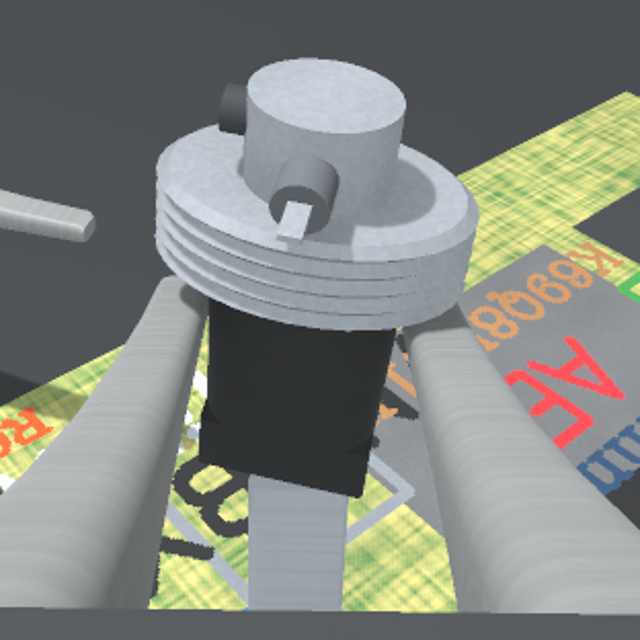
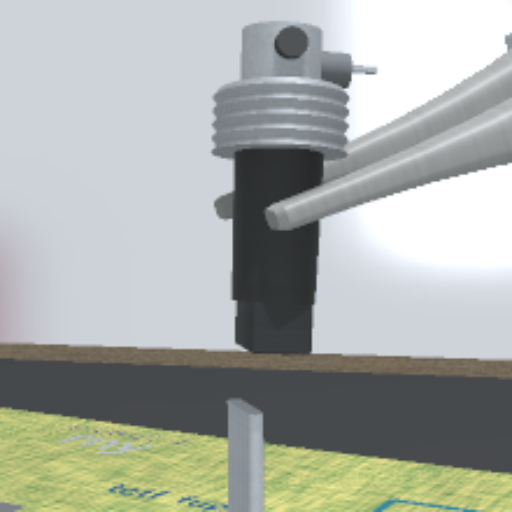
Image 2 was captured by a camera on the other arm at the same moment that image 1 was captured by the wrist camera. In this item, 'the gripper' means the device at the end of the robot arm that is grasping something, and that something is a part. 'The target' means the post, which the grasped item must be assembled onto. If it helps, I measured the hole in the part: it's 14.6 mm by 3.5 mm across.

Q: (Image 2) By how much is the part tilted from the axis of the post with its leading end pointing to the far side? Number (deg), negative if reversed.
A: -4.6

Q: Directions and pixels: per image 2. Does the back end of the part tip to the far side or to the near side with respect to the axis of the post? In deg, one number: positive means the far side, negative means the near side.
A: 4.6

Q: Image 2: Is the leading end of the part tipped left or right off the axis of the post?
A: left

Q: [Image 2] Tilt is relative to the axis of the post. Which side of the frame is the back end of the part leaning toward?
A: Right

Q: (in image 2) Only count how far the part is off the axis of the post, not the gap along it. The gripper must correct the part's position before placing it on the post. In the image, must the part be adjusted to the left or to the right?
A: To the left

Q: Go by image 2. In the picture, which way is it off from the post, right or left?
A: right

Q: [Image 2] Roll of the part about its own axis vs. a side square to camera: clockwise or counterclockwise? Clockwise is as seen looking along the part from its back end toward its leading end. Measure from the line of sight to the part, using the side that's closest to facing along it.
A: counterclockwise

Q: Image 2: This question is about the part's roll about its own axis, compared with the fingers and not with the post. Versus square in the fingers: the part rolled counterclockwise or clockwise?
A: clockwise

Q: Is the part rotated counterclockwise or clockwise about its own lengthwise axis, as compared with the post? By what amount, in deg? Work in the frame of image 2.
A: 10.8 degrees clockwise
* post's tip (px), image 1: (298, 481)
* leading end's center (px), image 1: (286, 450)
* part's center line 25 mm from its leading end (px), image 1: (302, 307)
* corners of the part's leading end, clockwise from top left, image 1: (217, 403), (373, 438), (361, 501), (196, 463)
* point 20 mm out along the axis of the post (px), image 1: (302, 369)
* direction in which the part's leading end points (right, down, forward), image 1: [-0.07, 0.84, 0.53]
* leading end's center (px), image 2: (271, 348)
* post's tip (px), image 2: (244, 406)
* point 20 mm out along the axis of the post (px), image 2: (243, 291)
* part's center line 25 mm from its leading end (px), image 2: (277, 202)
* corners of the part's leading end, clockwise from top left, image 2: (233, 343), (289, 344), (312, 355), (250, 353)
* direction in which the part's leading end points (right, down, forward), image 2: [-0.04, 1.00, 0.08]
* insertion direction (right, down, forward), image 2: [0.02, 0.99, 0.16]
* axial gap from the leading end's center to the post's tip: 1.0 cm
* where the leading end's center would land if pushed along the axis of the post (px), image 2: (271, 406)
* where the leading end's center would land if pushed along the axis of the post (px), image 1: (285, 506)
